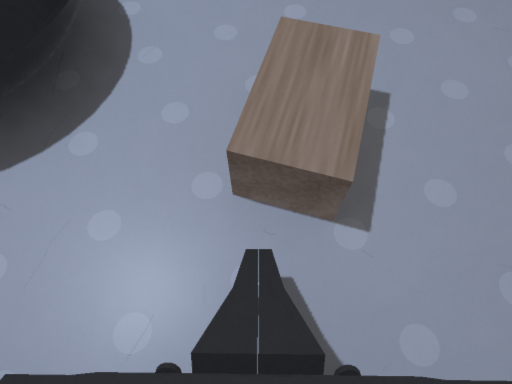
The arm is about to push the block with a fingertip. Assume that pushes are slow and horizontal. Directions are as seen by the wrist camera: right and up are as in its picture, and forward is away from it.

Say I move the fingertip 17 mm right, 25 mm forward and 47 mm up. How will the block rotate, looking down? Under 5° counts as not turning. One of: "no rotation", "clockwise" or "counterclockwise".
no rotation
